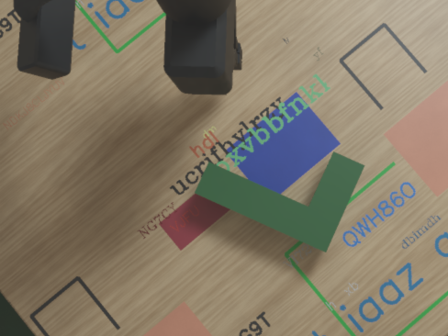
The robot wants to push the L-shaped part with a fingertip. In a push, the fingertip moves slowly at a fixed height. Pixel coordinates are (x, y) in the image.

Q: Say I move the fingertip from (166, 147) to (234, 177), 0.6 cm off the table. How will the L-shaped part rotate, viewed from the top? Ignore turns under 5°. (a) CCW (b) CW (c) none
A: c
